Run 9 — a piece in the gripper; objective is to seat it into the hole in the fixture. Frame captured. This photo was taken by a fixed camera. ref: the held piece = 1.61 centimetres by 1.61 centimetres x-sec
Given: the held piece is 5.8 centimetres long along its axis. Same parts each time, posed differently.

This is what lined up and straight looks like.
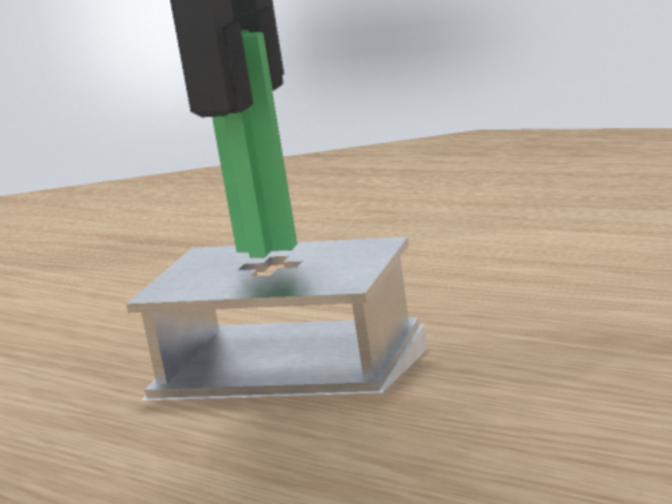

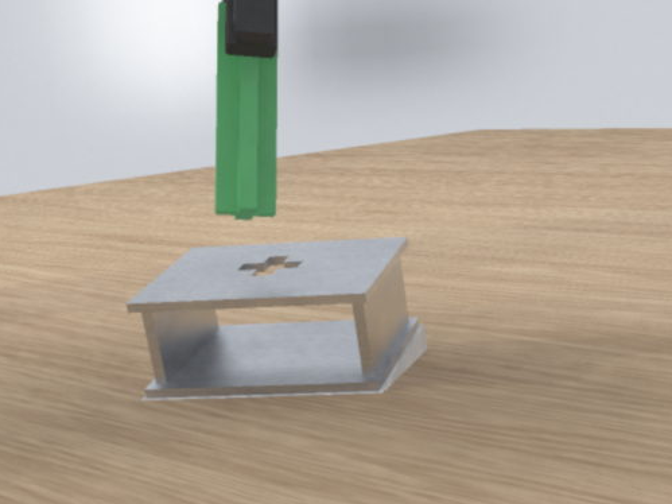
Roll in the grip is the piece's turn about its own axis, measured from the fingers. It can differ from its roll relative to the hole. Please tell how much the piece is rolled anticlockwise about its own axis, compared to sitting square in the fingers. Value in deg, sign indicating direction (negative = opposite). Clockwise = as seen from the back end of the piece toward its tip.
0
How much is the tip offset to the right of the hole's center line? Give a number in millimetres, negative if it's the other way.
-4.2
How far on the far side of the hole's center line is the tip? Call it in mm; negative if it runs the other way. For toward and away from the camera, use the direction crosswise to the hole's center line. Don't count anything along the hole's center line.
+1.4
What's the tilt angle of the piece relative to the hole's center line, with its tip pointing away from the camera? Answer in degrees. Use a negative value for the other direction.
-26
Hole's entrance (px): (270, 265)
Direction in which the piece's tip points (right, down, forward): [0.00, 1.00, -0.07]

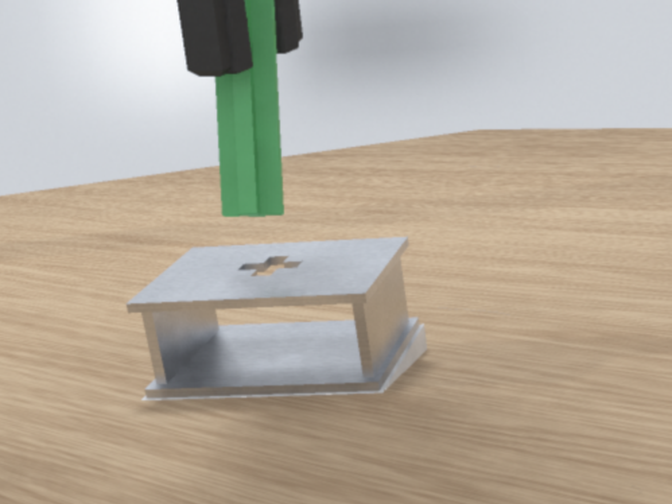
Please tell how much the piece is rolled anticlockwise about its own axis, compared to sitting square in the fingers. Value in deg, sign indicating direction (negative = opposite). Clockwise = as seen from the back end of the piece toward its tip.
+20
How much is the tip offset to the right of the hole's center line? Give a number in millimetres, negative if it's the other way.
-2.2
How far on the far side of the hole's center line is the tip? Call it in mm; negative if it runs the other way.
+1.0
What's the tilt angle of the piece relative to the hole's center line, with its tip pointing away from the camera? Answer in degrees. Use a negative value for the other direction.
-17
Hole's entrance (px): (270, 265)
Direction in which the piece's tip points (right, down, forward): [0.03, 1.00, 0.09]

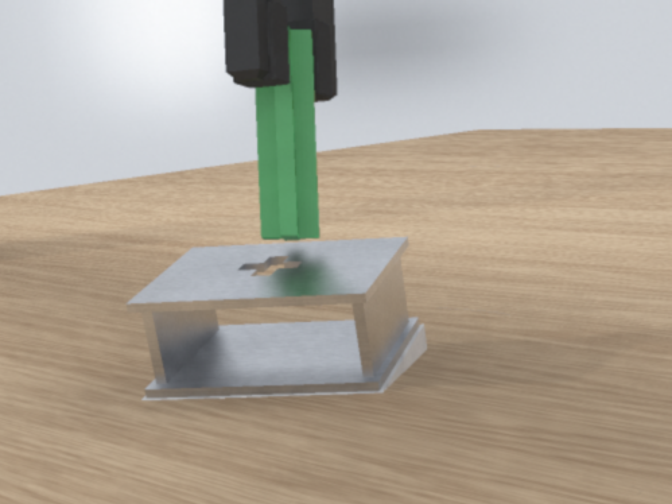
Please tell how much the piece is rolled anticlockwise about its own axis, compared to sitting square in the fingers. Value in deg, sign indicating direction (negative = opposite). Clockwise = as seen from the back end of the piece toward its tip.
+25
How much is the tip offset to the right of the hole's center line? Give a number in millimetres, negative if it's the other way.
+6.8
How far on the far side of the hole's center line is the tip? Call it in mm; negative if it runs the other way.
+9.6
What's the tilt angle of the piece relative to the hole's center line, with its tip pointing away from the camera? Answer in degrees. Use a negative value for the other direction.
-20
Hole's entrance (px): (270, 265)
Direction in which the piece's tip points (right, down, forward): [0.03, 1.00, 0.04]

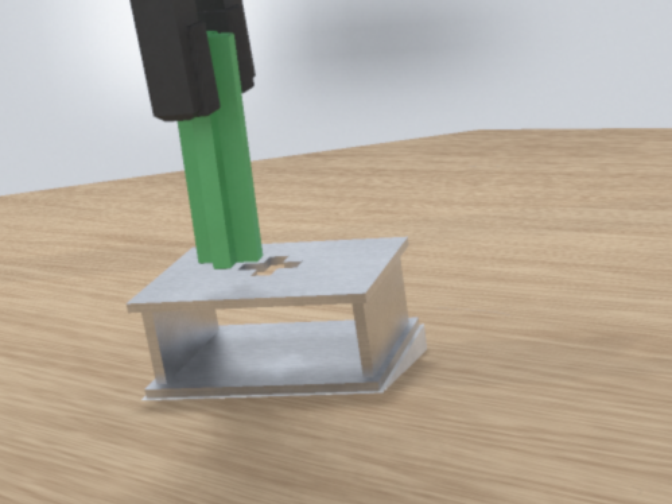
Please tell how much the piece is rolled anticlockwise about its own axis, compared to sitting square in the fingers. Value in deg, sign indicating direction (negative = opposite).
+4
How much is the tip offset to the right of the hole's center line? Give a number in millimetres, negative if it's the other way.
-9.9
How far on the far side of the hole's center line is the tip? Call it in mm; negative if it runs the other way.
-17.0
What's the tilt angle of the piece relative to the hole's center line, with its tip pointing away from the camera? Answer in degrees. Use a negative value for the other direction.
-1
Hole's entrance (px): (270, 265)
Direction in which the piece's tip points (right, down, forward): [0.06, 0.93, 0.37]

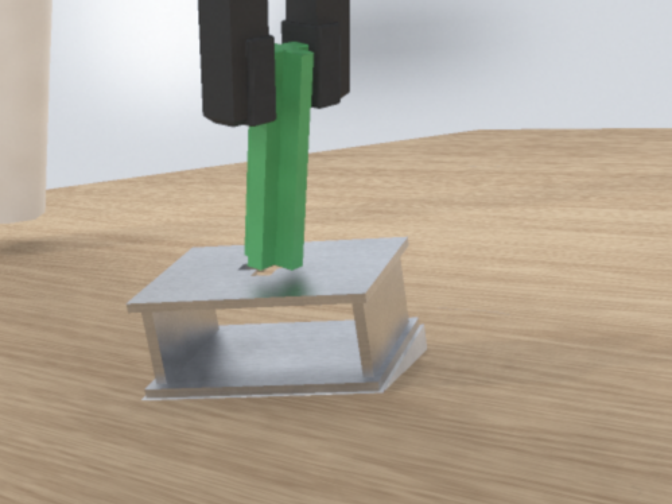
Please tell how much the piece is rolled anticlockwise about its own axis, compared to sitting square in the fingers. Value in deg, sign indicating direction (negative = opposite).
+2
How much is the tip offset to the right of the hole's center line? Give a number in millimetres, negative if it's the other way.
+1.1
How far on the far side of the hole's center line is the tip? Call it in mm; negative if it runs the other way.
-8.1
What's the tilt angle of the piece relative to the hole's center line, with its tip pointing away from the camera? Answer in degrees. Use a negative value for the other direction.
+5
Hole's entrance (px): (270, 265)
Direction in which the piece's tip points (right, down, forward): [-0.11, 0.90, 0.42]
